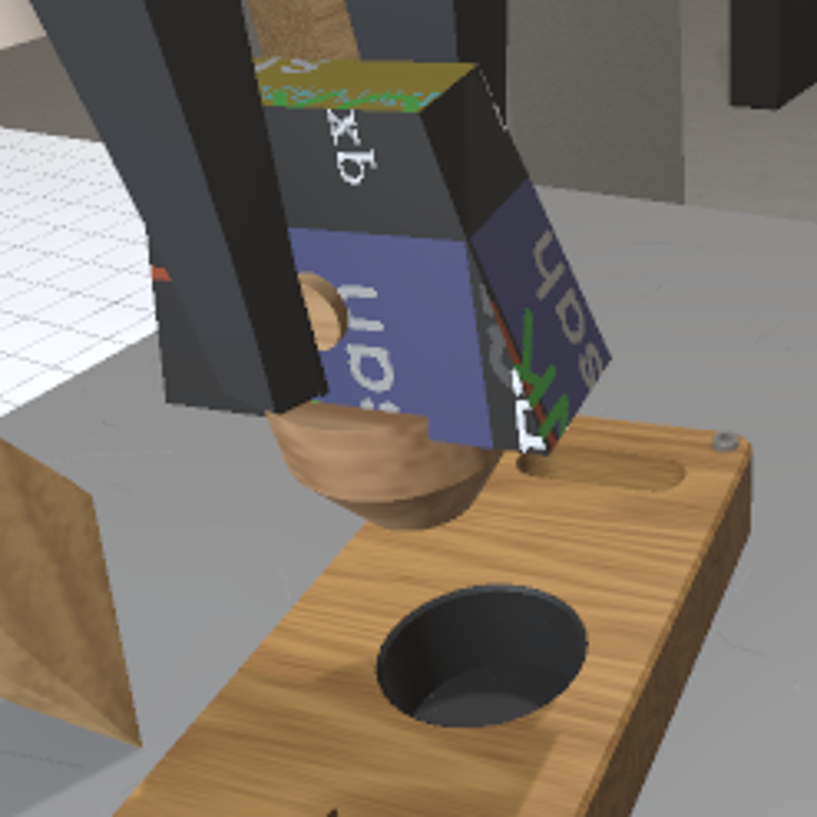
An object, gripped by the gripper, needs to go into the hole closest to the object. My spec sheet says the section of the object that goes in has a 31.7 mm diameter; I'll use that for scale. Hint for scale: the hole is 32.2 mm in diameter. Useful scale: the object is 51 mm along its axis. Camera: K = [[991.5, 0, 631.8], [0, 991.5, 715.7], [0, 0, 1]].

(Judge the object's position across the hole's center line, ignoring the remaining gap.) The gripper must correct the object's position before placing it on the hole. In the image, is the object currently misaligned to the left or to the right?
To the left
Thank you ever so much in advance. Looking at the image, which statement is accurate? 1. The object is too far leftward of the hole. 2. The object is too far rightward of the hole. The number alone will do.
1
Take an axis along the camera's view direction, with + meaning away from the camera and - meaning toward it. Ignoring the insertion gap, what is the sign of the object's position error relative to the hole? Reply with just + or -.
+
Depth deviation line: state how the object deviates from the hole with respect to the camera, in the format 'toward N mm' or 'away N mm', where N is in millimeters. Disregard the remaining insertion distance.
away 4 mm
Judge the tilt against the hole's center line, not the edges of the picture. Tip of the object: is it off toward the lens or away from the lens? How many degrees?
Away from the lens, 3°
